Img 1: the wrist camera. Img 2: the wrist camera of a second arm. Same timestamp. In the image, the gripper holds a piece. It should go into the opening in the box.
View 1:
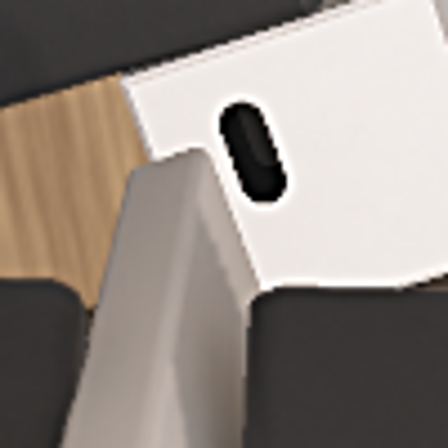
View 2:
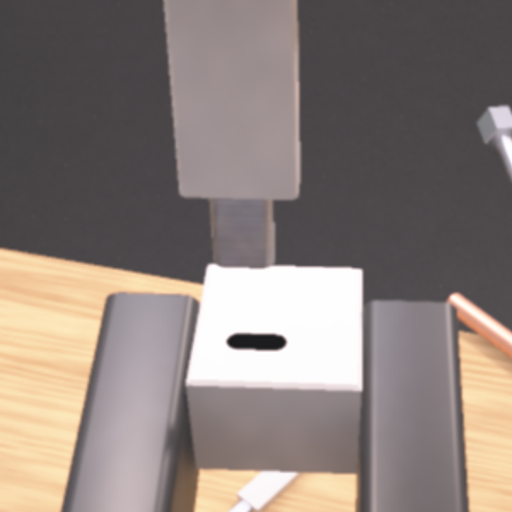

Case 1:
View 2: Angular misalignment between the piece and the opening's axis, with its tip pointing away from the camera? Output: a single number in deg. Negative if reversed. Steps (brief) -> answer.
If it were straight, the piece would be seen about 52° from end-on
It's seen about 55° from end-on
Its tail end leans 55 - 52 = 3° away from the camera, so its tip points toward the camera
Final answer: -3
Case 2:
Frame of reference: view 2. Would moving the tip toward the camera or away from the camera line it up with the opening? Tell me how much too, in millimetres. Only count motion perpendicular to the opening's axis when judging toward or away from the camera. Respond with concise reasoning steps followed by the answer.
View 2: tip at (244, 263), opening at (256, 341)
View 1: tip at (206, 205), opening at (253, 153)
Let g be the gap along the axis, d the offset away from view 2's camera, and s the offset to the right in view 2
s ≈ -1.0 mm
In view 2 it looks 8.8 mm out along the axis: 0.74 g + 0.67 d = 8.8
In view 1 it looks 4.2 mm out along the axis: 0.28 g - 0.66 d + 0.7 s = 4.2
Solving: g = 13.4 mm, d = -1.7 mm
Final answer: away, 1.7 mm
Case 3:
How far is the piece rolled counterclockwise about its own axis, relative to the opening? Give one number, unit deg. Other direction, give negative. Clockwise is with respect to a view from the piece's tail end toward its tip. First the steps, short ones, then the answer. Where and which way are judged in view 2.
Across its tip, its midline runs from (214, 262) to (273, 263)
Matched to the opening, that would run from (214, 262) to (273, 263)
So it's rolled about 0°
Final answer: 0
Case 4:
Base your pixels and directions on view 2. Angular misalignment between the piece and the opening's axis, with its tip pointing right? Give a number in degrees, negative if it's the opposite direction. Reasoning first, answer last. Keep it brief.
Tip at (244, 263)
20 mm back along its center line: (236, 92)
If it were straight, that would be at (235, 98)
The difference has a component of 1.3 px right
At about 10.33 px/mm, that's 1.3 / 10.33 = 0.1 mm
Its tail end leans asin(0.1 / 20) = 0° that way
Final answer: 0
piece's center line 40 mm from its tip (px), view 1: (170, 414)
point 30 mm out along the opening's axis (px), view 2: (246, 121)
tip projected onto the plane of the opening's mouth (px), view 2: (249, 351)
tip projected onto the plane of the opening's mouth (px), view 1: (225, 150)
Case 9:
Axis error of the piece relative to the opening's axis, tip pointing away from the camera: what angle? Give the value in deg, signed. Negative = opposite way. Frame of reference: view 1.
2
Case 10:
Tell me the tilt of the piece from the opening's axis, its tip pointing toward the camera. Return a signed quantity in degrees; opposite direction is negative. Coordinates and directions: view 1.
-2
